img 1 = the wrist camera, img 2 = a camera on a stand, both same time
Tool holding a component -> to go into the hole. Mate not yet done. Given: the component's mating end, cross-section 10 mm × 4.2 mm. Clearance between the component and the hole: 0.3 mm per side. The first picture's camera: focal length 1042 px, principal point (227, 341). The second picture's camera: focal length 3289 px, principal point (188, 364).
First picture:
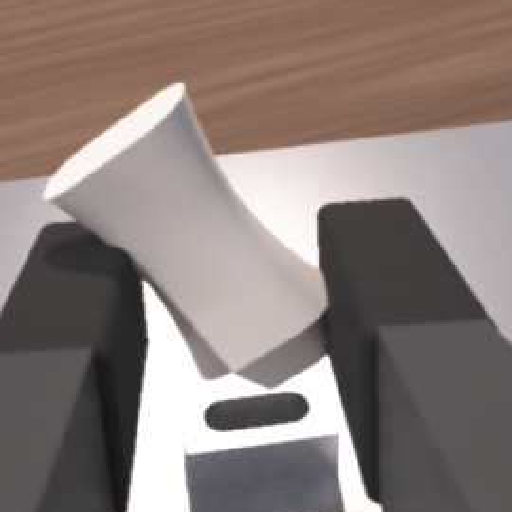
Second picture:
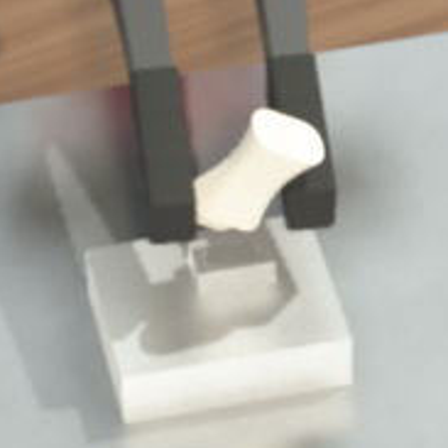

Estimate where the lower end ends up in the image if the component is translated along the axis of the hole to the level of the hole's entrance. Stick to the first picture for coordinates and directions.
(298, 420)
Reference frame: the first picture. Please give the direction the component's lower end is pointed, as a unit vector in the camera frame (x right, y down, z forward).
[0.59, 0.70, 0.40]
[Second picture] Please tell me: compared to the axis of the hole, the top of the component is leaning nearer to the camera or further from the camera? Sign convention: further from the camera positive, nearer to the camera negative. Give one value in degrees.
-7
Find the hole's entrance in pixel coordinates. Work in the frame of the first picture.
(256, 411)
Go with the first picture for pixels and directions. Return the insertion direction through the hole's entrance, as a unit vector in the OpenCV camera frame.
[0.06, 0.77, 0.63]
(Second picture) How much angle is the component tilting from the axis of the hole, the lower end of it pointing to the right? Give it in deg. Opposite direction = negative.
-33
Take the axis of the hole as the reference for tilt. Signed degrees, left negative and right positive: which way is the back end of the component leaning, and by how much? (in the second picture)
+33°
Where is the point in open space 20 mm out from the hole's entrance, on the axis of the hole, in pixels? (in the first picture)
(247, 242)
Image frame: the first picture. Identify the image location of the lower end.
(296, 367)
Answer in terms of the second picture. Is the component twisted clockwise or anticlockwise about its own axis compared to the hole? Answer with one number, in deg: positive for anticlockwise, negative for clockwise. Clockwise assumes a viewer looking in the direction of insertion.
-6
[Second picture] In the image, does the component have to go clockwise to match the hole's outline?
No.
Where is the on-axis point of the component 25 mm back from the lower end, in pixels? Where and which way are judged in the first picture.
(128, 160)
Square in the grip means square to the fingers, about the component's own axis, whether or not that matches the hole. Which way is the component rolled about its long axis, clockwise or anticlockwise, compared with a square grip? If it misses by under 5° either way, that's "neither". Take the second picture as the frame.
neither
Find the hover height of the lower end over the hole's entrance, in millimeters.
6.8 mm
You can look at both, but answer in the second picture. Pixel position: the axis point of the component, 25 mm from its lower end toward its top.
(282, 143)
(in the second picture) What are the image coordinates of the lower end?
(208, 220)
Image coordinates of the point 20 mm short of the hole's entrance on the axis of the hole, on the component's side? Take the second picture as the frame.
(229, 171)
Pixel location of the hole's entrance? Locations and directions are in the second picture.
(231, 251)
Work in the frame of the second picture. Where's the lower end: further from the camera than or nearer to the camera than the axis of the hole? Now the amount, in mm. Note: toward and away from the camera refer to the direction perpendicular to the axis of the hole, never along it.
Further, 1.4 mm
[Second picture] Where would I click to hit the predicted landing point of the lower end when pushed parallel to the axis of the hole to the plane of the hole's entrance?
(209, 247)
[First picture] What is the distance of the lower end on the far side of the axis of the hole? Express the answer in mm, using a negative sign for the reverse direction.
-1.6
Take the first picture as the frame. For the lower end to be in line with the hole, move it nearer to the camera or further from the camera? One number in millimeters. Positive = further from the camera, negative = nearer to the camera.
1.6
